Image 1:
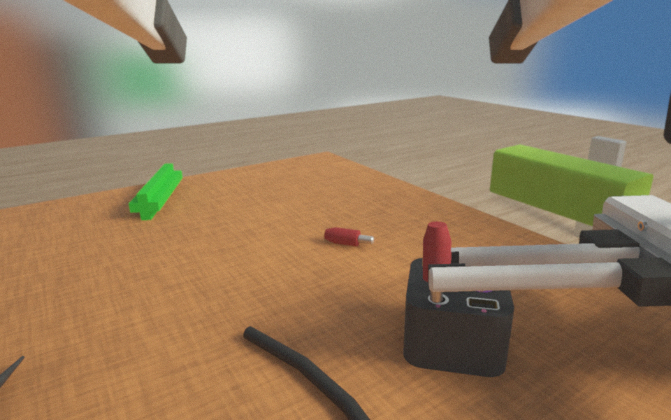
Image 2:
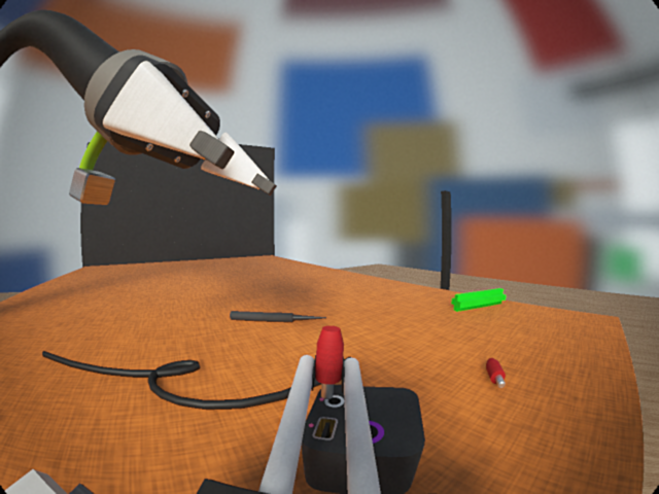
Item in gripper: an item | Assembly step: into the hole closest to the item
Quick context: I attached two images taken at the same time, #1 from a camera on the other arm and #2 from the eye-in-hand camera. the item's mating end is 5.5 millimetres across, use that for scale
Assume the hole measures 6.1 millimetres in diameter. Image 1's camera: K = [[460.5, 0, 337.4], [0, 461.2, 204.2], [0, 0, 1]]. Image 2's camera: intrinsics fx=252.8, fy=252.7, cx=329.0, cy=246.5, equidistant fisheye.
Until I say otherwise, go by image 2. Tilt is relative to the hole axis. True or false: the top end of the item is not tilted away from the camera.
False
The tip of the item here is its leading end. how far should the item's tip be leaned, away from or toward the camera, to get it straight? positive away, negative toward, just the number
+2.1°
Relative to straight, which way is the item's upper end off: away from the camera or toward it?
Its upper end is off away from the camera.
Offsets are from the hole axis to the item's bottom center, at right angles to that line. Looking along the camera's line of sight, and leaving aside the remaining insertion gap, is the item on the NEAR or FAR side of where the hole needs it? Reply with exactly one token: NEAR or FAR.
FAR
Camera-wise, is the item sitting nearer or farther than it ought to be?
farther
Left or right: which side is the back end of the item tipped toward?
Right
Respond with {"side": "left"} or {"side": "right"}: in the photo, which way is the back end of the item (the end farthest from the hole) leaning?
{"side": "right"}
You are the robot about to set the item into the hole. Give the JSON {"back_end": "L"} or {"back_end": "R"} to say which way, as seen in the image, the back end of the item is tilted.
{"back_end": "R"}
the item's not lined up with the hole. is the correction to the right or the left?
to the right
